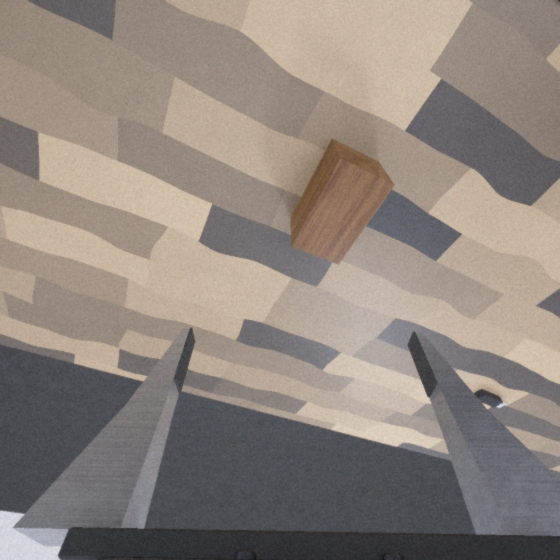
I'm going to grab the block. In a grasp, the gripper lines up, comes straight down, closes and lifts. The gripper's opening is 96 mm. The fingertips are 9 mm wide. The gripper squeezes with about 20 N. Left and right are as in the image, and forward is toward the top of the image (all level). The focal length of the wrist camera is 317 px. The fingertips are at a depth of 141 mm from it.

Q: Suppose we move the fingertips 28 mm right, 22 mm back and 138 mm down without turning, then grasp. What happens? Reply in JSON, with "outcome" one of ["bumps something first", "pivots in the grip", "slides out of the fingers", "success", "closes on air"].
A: {"outcome": "success"}

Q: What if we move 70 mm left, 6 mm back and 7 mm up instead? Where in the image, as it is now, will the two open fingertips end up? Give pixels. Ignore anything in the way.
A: (34, 354) and (252, 358)

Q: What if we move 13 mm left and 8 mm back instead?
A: (169, 346) and (377, 349)

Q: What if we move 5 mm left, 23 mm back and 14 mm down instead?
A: (198, 343) and (380, 346)

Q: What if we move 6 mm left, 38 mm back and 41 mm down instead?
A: (209, 324) and (363, 327)

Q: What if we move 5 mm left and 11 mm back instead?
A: (186, 349) and (392, 353)

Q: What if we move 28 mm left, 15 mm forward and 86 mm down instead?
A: (176, 212) and (329, 215)

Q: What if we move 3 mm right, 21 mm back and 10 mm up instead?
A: (203, 380) and (411, 384)
